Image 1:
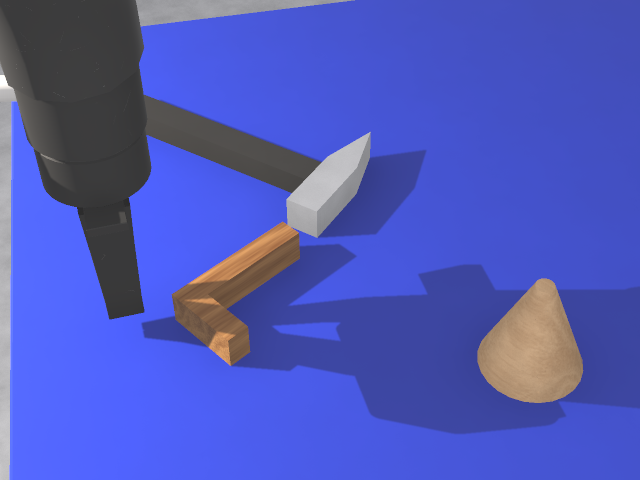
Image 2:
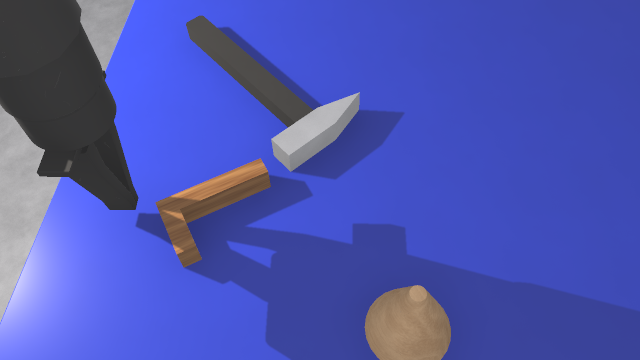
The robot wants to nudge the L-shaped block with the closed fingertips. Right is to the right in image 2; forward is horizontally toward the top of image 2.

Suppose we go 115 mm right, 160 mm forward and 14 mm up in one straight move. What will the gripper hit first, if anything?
Nothing
